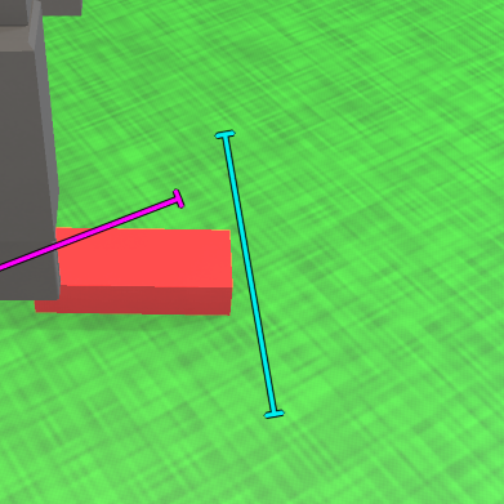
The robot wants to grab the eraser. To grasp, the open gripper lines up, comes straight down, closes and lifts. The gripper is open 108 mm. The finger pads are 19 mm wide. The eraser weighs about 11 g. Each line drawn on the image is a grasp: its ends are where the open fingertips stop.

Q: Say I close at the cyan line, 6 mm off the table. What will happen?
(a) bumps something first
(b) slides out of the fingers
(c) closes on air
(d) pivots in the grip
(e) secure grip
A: e
